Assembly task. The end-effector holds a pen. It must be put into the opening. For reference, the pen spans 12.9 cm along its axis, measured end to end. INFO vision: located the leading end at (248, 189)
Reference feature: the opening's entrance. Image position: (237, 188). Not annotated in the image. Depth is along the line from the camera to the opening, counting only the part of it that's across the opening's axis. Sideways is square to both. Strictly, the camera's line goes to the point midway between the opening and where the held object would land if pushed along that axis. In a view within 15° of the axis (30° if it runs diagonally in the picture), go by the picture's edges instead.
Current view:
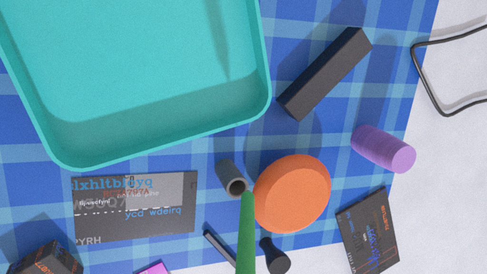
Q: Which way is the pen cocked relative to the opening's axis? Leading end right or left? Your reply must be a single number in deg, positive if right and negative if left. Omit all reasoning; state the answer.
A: 14
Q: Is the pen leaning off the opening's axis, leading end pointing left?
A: no
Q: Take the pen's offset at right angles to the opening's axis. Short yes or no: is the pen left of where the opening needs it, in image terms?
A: No
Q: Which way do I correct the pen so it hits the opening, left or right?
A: left
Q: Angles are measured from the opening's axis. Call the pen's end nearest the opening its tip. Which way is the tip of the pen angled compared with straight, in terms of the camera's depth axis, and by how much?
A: Away from the camera, 17°
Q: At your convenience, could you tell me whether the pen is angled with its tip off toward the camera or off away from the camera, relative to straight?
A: Away
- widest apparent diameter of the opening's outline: 17 px
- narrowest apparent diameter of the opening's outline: 14 px
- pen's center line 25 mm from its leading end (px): (247, 206)
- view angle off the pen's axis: 23°
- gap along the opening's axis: 9.8 mm
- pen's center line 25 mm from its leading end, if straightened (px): (262, 209)
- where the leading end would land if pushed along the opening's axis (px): (243, 182)
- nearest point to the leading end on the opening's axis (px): (242, 195)
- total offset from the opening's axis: 5.3 mm
